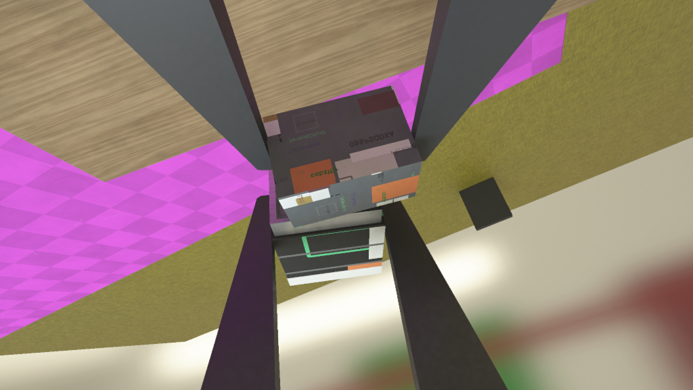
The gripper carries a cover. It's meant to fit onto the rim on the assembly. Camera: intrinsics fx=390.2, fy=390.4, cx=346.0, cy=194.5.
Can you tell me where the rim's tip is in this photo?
(322, 186)
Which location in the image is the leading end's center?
(344, 176)
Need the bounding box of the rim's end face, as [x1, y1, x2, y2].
[268, 153, 382, 223]
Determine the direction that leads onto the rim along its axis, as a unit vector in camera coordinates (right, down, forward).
[0.04, 0.55, 0.83]
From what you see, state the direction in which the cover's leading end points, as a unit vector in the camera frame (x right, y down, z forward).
[0.07, 0.42, 0.90]
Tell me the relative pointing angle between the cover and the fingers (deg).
4°
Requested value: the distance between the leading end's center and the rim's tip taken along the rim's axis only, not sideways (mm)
5.4 mm
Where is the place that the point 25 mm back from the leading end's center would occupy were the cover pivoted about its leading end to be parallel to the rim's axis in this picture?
(342, 137)
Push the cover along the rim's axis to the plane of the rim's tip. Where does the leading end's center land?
(345, 183)
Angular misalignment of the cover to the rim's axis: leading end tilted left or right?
Right
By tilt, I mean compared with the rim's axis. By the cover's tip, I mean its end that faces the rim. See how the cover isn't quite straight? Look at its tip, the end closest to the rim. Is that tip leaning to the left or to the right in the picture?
Right
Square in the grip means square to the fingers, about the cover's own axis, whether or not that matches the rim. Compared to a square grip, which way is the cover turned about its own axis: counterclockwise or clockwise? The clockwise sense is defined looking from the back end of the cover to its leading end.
Counterclockwise
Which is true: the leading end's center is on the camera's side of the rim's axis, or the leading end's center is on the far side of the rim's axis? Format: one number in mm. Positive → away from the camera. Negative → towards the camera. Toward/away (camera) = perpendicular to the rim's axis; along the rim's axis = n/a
0.3
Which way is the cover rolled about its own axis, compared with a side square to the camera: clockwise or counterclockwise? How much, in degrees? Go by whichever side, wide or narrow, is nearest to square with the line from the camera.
Counterclockwise, 6°
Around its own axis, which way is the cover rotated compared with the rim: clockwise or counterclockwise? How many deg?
Counterclockwise, 6°
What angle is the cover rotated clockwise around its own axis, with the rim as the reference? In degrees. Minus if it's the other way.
-6
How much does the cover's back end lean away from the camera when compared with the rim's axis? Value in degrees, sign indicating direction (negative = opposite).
-8
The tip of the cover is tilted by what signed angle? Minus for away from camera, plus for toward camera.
-8°
